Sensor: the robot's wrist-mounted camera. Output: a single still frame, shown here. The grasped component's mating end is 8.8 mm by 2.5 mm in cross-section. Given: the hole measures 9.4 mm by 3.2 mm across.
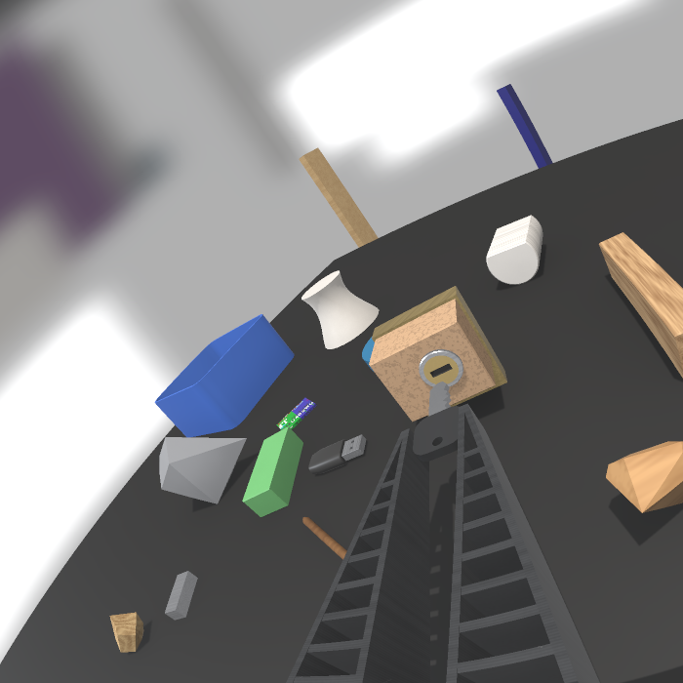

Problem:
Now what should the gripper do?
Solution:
It's lined up and straight, so slide it straight in.

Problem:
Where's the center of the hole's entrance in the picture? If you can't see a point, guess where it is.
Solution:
(441, 370)

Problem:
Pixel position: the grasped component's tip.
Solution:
(441, 384)

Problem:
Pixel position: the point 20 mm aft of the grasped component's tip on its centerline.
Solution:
(440, 416)

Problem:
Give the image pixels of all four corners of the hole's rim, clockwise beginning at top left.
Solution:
(429, 372), (449, 363), (452, 368), (433, 377)

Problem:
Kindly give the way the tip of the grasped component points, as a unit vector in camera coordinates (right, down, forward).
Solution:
[0.05, -0.53, 0.85]

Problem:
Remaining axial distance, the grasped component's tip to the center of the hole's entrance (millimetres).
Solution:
10.4 mm

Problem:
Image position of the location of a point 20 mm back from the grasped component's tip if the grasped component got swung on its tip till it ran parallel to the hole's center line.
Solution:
(440, 416)

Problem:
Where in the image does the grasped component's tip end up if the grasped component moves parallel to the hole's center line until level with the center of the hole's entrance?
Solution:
(441, 370)
